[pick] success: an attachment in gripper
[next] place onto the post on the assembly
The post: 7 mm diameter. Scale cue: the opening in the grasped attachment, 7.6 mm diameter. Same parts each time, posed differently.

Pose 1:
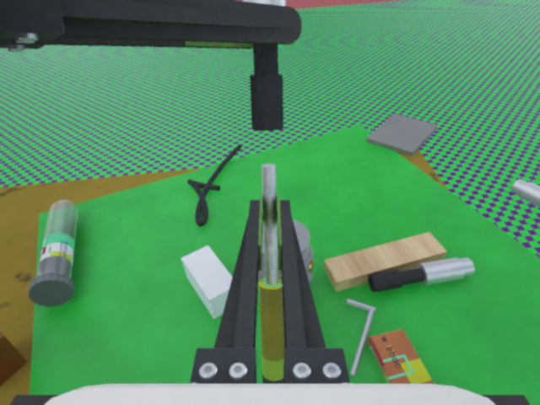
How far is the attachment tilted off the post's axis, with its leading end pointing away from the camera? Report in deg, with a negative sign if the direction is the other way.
0.0

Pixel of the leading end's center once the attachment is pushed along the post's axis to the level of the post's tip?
(268, 165)

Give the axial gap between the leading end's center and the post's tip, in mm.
17.7 mm

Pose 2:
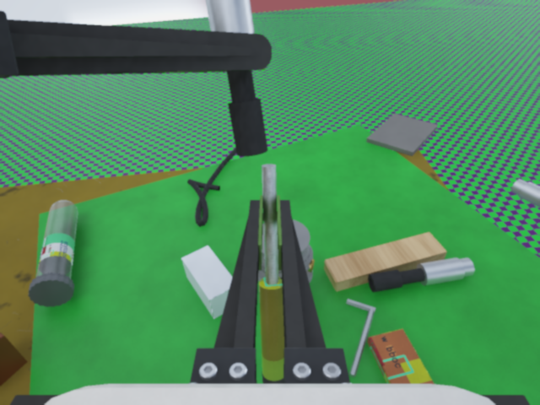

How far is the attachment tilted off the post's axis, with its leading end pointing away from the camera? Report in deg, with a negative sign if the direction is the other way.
1.6

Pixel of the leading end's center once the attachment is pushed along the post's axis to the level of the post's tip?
(253, 166)

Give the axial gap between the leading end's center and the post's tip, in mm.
6.9 mm

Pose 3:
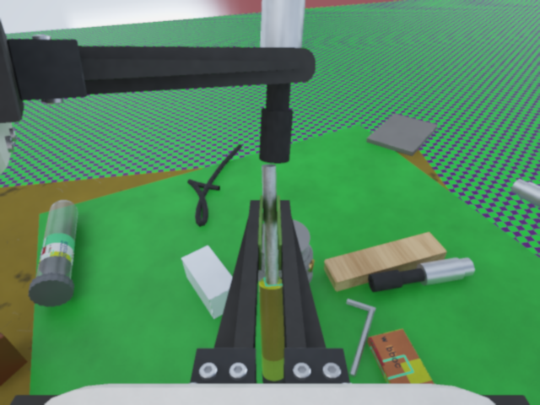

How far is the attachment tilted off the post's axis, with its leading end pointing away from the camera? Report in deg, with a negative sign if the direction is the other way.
2.1

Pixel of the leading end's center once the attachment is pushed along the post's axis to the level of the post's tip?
(274, 164)

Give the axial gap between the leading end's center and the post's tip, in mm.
2.3 mm

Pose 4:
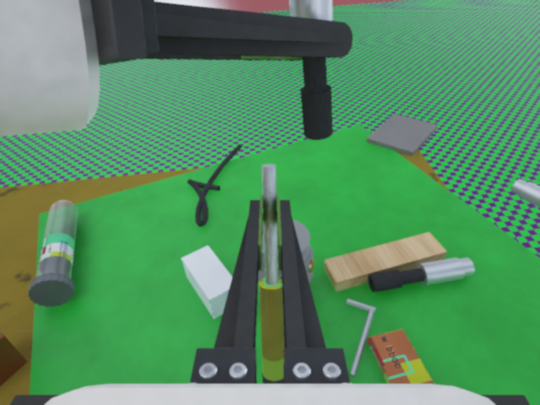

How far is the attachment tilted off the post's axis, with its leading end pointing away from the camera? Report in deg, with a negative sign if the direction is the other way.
17.5

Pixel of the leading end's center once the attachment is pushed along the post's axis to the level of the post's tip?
(318, 156)

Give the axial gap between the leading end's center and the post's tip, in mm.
12.1 mm

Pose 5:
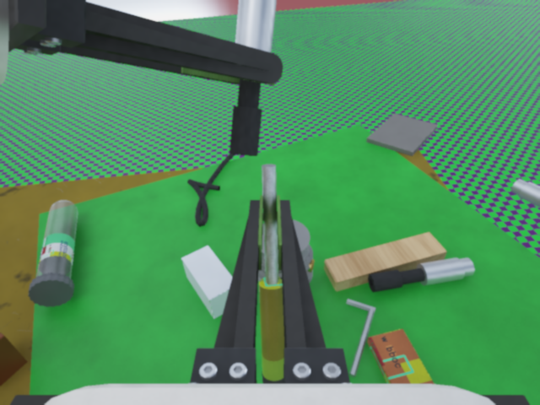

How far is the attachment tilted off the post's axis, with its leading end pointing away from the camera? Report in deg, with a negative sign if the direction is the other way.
-6.5

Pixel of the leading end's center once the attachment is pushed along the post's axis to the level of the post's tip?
(243, 158)

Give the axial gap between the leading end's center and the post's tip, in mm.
2.5 mm
